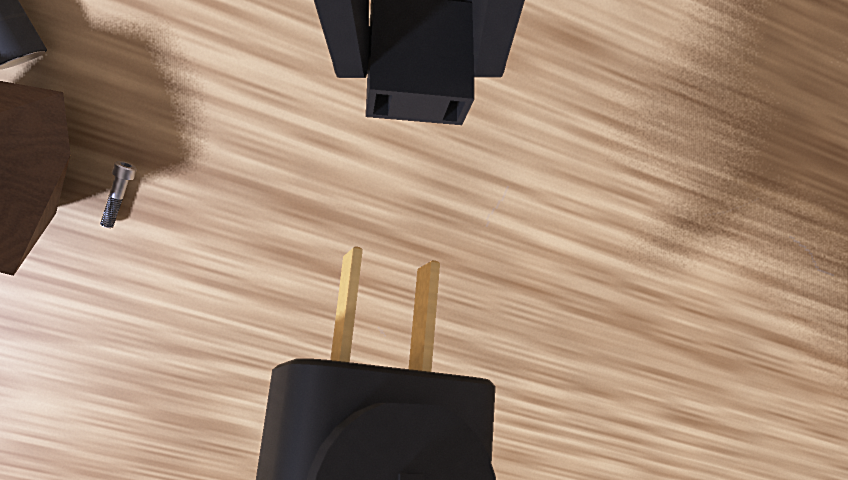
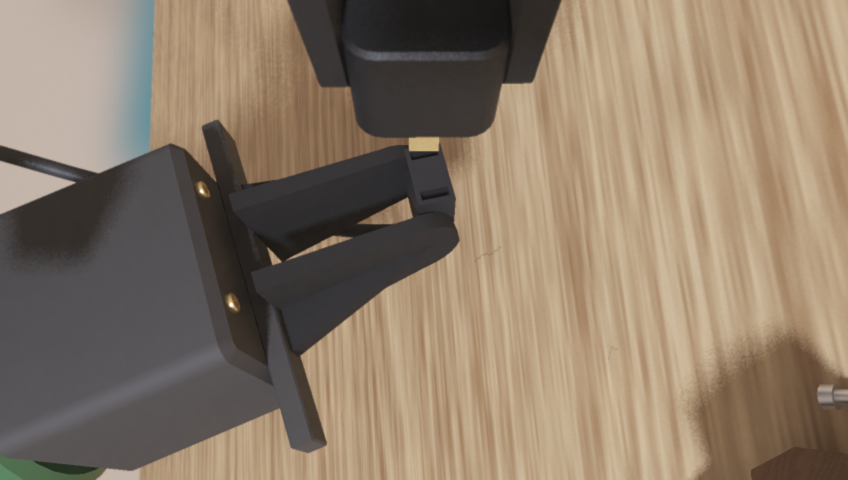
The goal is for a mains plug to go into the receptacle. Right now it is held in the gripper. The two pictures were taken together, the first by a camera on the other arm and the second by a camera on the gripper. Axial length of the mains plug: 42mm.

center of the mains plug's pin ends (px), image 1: (391, 257)
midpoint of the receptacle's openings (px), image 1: (418, 108)
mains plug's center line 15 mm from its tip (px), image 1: (381, 352)
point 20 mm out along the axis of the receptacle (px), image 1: (415, 216)
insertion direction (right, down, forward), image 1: [0.02, -0.96, 0.27]
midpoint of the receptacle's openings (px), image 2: (429, 173)
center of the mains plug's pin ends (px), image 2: (423, 123)
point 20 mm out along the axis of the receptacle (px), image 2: (429, 128)
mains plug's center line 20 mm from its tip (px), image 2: (424, 66)
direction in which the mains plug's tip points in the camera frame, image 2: [0.00, 0.37, 0.93]
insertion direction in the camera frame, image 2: [0.02, 0.43, 0.90]
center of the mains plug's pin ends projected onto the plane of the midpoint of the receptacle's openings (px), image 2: (424, 187)
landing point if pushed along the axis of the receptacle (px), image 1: (396, 100)

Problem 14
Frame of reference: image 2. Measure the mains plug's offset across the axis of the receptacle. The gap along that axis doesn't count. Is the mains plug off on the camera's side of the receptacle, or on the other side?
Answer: the camera's side

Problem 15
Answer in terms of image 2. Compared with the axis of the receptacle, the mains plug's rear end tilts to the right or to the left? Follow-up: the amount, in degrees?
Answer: right, 1 degree

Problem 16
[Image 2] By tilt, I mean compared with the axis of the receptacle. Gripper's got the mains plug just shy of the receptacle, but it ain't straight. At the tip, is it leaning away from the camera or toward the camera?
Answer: Away

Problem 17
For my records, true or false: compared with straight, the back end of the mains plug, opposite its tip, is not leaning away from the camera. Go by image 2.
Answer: True

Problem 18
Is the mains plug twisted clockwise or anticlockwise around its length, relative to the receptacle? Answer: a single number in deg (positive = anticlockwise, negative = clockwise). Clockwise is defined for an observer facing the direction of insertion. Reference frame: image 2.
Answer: -12

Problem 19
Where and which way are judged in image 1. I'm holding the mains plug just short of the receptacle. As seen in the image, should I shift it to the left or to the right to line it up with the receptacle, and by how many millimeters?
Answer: To the right, 3.8 mm

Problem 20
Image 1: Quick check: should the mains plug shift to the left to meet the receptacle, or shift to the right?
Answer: It should shift to the right.
